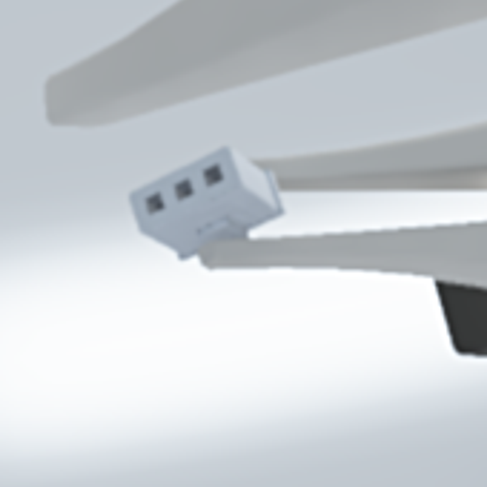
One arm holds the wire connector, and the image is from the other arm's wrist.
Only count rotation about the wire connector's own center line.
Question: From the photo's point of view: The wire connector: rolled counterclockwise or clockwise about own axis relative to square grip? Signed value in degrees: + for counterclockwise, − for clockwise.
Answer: 8
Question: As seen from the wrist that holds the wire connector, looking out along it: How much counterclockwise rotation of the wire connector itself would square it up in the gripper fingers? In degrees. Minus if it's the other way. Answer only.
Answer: 8
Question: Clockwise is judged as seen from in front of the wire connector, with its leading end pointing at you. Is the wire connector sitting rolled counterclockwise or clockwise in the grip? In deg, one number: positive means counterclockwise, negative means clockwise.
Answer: 8
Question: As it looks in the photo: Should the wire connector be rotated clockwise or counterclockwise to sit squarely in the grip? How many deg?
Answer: clockwise, 8 degrees
